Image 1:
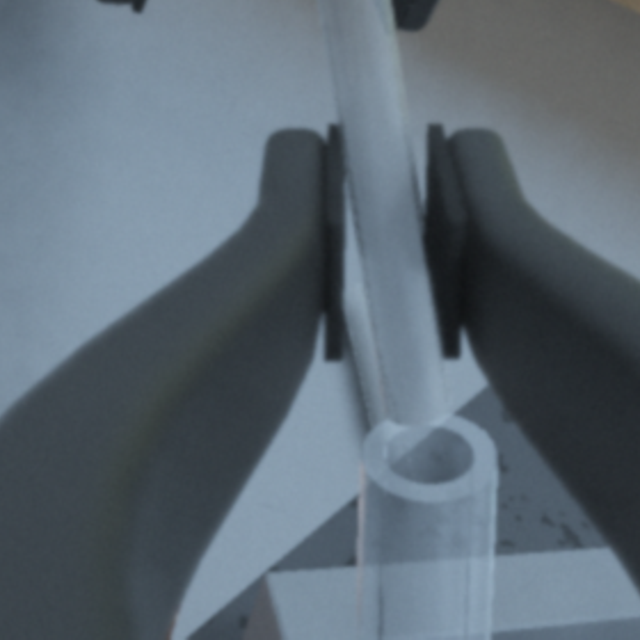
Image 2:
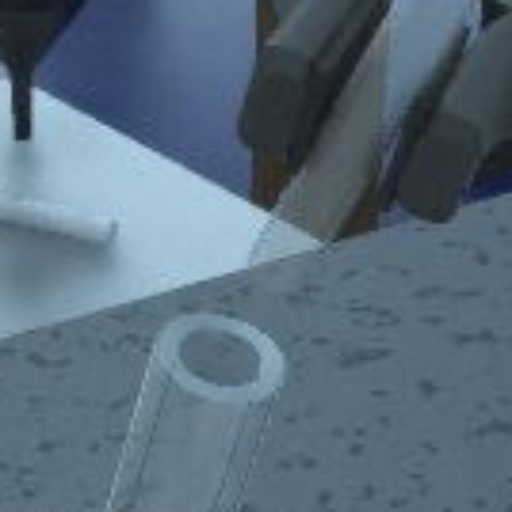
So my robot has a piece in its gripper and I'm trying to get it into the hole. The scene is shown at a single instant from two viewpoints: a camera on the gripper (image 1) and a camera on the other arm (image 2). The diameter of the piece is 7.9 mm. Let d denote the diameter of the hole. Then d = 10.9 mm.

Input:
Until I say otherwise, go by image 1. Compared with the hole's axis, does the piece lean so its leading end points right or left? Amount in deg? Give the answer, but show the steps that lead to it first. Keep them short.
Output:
Leading end at [417, 403]
30 mm back along its center line: [378, 155]
If it were straight, that would be at [426, 151]
The difference has a component of 47.7 px left
At about 8.92 px/mm, that's 47.7 / 8.92 = 5.3 mm
Its back end leans asin(5.3 / 30) = 10° that way, so its leading end points right
So: right, 10°

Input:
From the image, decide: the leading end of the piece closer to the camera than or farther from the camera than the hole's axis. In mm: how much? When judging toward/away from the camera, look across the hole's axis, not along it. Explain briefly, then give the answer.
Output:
Image 1: leading end at [417, 403], hole at [429, 453]
Image 2: leading end at [275, 270], hole at [220, 356]
Let g be the gap along the axis, d the offset away from image 1's camera, and s the offset to the right in image 1
s ≈ -1.6 mm
In image 1 it looks 4.9 mm out along the axis: 0.82 g + 0.57 d = 4.9
In image 2 it looks 12.2 mm out along the axis: 0.78 g - 0.61 d + 0.16 s = 12.2
Solving: g = 10.7 mm, d = -6.8 mm
So: closer, 6.8 mm

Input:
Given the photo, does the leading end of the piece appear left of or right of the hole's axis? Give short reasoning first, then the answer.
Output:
Leading end at [417, 403], hole at [429, 453]
Gap along the axis ≈ 10.7 mm
Pushed straight in, it lands at [414, 491]
Its miss has a component of 13.3 px left
Scale that way ≈ 8.44 px/mm
Offset = 13.3 / 8.44 = 1.6 mm
So: left

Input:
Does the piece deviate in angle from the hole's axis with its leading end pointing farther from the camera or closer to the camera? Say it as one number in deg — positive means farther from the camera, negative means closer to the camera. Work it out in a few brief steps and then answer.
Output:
If it were straight, the piece would be seen about 57° from end-on
It's seen about 57° from end-on
Its back end leans 57 - 57 = 0°
So: 0
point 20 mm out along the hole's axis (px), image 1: [434, 296]
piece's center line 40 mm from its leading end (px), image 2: [422, 24]
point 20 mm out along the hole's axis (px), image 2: [260, 230]
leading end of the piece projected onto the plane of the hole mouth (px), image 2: [254, 335]

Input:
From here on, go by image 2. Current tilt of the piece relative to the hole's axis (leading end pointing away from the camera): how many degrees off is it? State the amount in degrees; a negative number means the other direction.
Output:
+2

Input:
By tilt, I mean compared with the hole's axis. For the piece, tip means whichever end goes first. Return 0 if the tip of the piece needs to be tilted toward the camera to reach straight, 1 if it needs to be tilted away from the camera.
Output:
0
